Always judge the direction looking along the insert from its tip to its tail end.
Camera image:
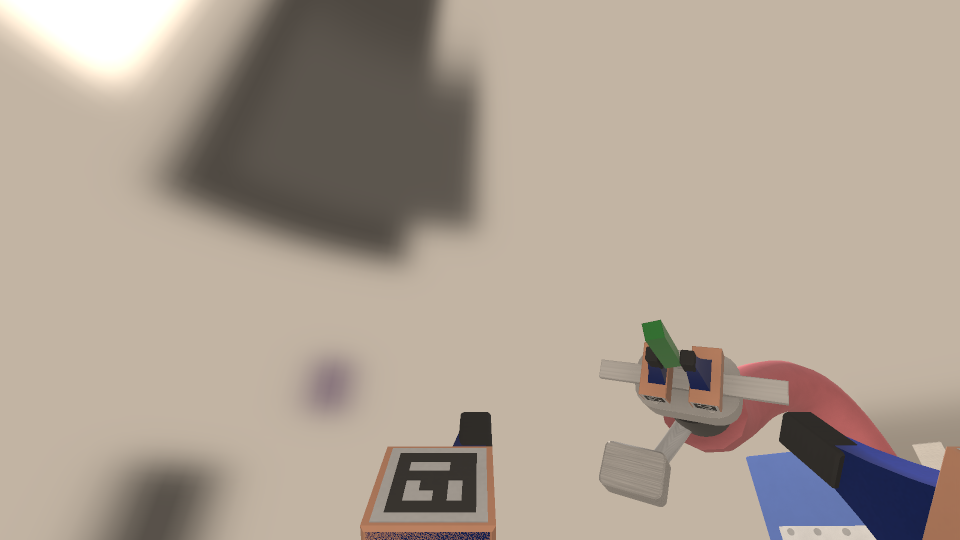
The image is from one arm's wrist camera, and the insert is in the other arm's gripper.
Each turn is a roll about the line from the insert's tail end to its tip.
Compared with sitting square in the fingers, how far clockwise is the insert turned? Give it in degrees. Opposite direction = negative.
-17
